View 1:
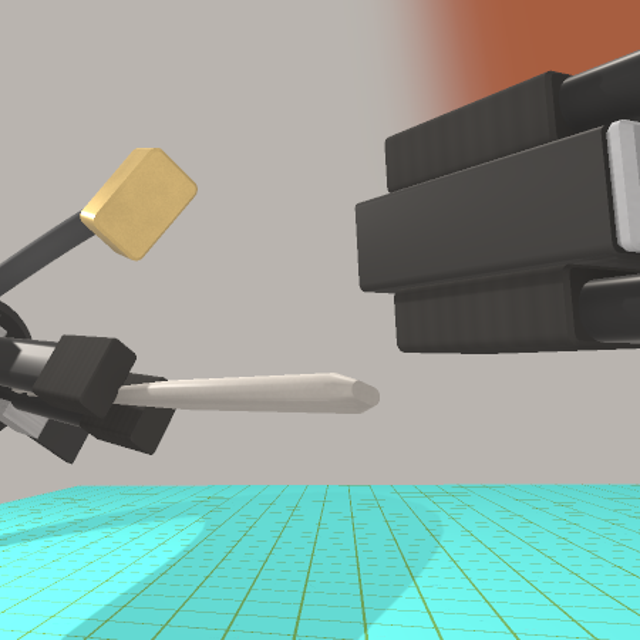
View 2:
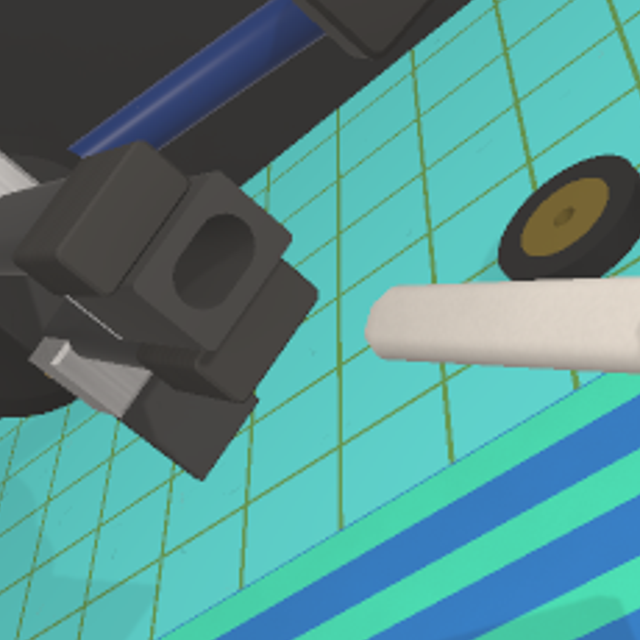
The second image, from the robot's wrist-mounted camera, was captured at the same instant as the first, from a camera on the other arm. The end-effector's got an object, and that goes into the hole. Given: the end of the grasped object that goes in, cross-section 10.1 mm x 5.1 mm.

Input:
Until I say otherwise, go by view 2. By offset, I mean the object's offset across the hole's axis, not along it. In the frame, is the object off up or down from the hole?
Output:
down
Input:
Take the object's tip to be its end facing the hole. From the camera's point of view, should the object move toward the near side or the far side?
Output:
Toward the near side.
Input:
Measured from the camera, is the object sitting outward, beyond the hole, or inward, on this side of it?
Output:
Outward
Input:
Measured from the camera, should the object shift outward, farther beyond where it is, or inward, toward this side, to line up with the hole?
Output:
Inward
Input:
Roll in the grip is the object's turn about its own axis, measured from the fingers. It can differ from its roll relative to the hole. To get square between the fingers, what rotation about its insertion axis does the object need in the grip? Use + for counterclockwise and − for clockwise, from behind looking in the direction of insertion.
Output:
12°
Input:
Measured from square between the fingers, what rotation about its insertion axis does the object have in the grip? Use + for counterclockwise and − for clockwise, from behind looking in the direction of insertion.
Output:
-12°
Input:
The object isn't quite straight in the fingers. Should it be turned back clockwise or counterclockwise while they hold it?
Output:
It should be turned back counterclockwise, 12 degrees.
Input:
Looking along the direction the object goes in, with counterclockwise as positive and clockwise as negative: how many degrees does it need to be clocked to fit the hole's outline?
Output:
-20°
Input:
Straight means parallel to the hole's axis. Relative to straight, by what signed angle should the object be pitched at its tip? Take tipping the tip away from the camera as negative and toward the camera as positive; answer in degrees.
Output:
-3°
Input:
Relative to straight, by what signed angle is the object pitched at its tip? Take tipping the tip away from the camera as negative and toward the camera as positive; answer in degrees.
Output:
+3°
